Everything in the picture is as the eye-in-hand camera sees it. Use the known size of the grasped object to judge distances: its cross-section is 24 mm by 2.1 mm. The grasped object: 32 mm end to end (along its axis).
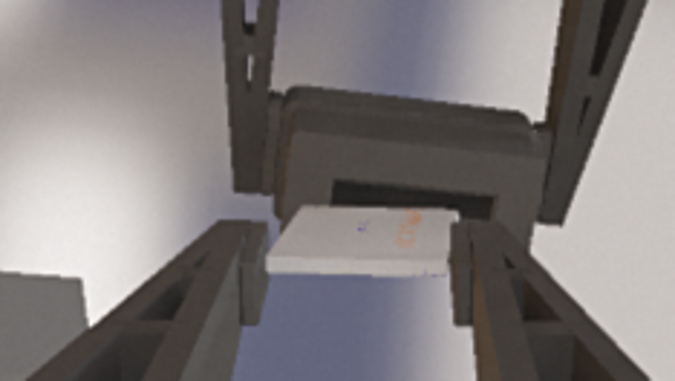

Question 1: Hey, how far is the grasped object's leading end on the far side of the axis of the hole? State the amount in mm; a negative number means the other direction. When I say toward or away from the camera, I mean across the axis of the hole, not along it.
-2
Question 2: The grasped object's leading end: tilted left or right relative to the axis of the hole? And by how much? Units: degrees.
Right, 7 degrees
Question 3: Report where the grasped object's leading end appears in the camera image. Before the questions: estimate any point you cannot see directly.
(379, 214)
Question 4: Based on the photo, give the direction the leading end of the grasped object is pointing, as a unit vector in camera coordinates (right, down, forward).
[0.07, -0.23, 0.97]
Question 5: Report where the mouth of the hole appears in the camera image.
(413, 201)
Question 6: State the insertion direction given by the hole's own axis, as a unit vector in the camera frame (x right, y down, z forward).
[-0.09, -0.35, 0.93]
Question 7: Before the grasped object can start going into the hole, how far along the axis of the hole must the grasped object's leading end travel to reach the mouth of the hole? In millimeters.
9 mm
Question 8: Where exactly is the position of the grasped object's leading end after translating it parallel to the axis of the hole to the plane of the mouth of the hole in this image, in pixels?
(376, 196)
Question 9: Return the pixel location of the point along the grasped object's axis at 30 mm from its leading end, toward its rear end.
(357, 263)
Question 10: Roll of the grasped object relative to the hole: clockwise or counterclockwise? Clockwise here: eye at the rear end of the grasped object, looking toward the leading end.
Counterclockwise
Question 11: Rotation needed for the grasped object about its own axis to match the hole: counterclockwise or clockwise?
Clockwise
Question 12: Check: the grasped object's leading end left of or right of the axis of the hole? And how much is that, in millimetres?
Left, 6 mm
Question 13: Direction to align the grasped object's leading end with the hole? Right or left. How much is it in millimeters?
Right, 6 mm
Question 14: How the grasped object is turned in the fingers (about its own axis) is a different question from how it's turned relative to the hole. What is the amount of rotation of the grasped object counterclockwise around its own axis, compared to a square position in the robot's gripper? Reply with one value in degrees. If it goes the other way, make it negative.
0
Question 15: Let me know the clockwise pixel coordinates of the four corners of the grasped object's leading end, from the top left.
(302, 206), (457, 210), (457, 223), (302, 219)
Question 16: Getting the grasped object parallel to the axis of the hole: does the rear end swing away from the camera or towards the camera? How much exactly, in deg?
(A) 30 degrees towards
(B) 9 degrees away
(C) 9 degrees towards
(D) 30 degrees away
B
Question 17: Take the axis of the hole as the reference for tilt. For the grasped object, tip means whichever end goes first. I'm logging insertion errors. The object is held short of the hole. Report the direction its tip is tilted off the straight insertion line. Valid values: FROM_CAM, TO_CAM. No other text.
FROM_CAM
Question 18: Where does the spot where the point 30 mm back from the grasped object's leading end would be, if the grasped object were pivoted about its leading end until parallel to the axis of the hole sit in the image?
(393, 289)
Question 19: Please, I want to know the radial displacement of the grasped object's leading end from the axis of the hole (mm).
6 mm
